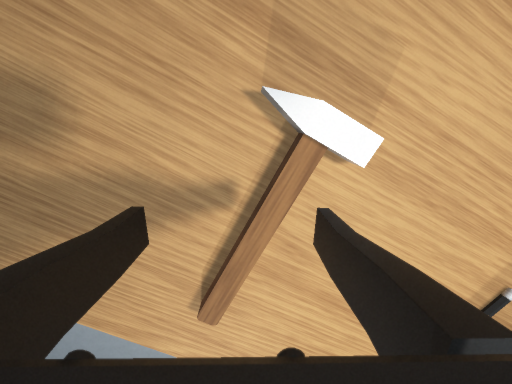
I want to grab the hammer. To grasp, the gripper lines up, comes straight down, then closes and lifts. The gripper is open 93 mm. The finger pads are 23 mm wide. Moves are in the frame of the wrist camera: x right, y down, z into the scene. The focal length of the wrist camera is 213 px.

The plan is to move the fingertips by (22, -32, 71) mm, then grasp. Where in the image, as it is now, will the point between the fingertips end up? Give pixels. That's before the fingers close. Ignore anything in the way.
(265, 177)

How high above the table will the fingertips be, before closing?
7 mm

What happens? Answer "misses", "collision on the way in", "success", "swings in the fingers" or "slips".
success
